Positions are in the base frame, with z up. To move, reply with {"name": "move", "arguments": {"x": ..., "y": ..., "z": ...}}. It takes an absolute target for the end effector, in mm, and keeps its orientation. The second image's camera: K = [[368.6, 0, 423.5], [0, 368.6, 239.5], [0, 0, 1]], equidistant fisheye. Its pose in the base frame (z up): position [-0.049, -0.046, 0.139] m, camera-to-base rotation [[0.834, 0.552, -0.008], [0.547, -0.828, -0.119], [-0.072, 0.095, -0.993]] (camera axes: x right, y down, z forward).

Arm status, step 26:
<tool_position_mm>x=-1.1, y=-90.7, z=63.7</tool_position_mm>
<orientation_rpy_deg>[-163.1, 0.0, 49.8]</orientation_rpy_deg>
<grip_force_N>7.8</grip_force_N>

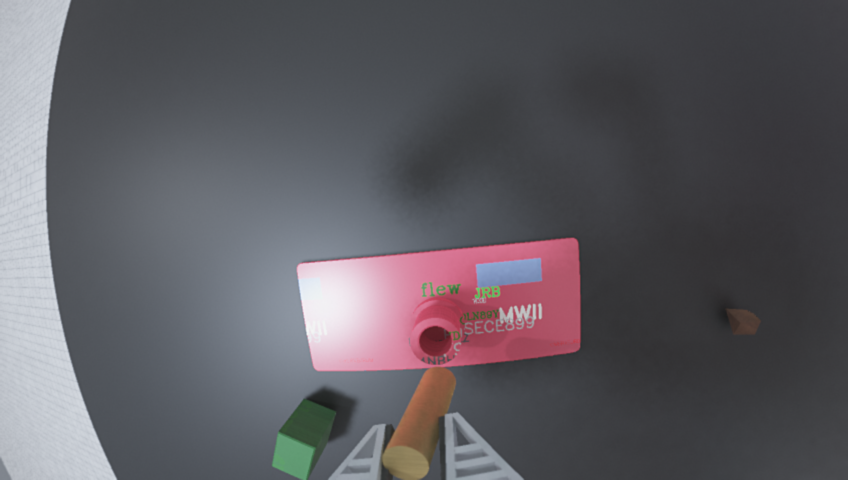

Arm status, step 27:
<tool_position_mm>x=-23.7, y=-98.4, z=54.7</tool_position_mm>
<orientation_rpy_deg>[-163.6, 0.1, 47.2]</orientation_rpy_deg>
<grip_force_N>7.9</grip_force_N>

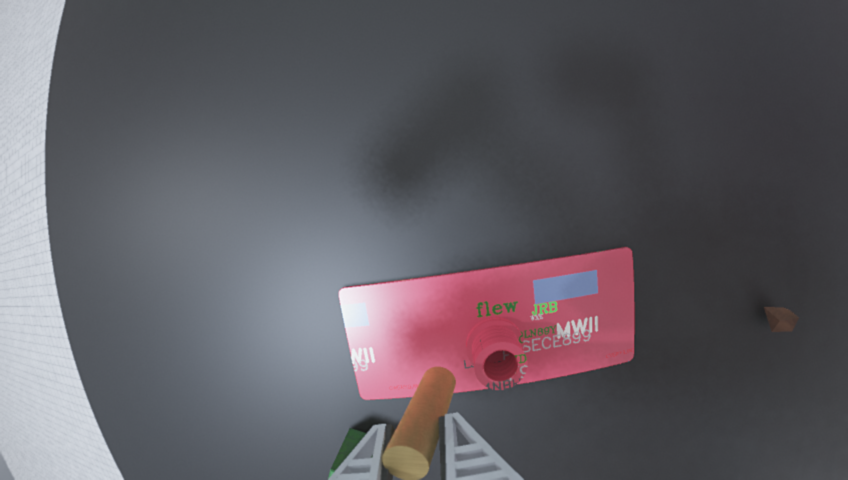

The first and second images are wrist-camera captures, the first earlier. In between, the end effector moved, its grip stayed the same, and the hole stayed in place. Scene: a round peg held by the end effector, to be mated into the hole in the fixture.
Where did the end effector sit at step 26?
x=-1.1, y=-90.7, z=63.7
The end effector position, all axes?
x=-23.7, y=-98.4, z=54.7
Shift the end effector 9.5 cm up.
{"name": "move", "arguments": {"x": -23.7, "y": -98.4, "z": 149.7}}
